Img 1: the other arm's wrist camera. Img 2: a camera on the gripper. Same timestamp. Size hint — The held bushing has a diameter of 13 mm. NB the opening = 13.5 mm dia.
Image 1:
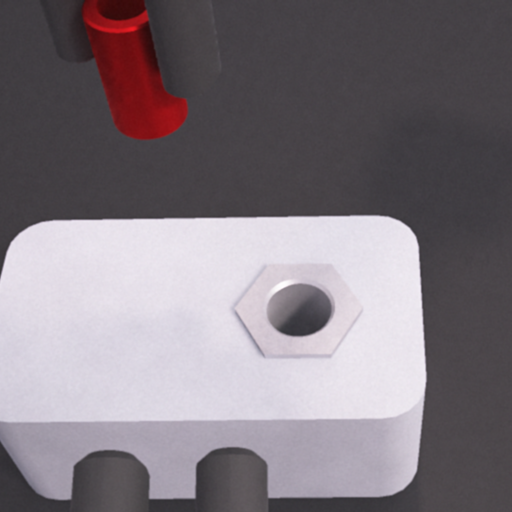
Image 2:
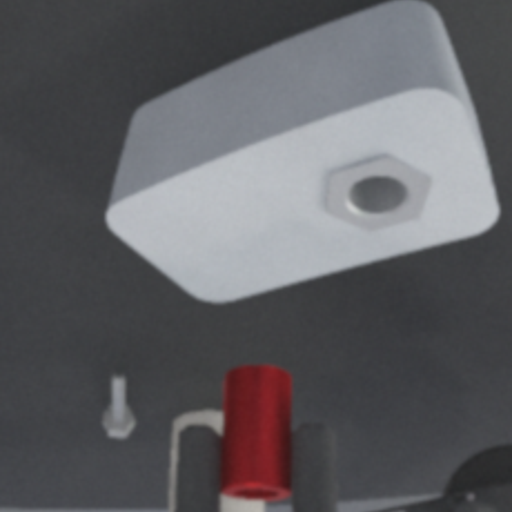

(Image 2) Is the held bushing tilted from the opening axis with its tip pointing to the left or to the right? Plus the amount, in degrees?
0 degrees
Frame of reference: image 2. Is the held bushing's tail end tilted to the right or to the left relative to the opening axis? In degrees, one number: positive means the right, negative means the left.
0
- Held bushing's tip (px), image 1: (150, 113)
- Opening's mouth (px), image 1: (298, 307)
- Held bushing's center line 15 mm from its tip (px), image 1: (132, 42)
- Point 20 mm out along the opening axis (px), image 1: (292, 244)
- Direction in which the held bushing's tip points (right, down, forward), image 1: [0.03, 0.56, 0.83]
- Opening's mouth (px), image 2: (377, 197)
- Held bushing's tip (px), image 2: (258, 378)
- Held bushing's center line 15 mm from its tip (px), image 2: (256, 454)
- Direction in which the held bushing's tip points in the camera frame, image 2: [-0.04, -0.90, 0.43]
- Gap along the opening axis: 44.0 mm
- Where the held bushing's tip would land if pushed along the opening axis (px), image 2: (265, 201)
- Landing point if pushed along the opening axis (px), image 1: (189, 270)
